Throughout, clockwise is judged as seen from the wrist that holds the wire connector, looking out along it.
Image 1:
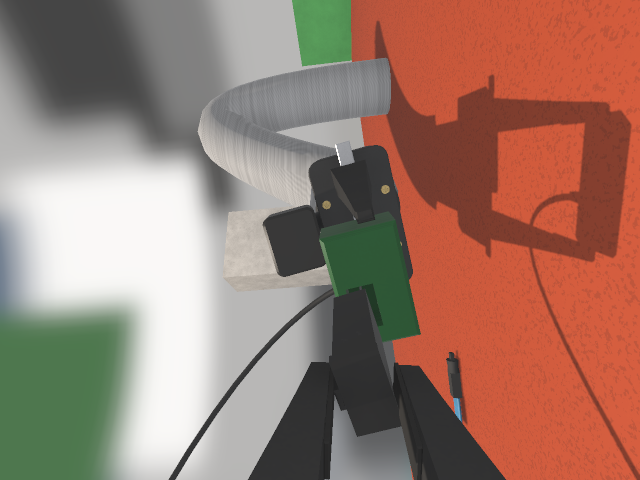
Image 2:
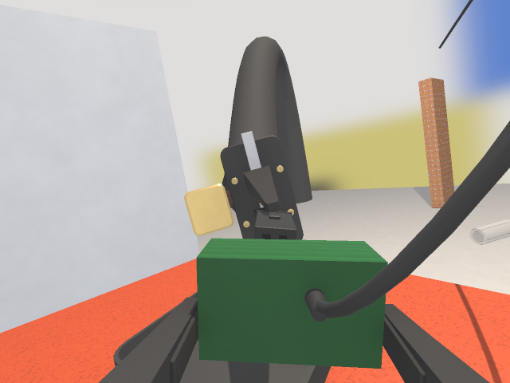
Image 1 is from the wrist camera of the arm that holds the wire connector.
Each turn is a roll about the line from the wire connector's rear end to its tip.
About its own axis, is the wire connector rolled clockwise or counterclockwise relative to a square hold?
counterclockwise

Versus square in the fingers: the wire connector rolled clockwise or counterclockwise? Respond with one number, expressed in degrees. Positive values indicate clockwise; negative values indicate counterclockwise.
-18.3
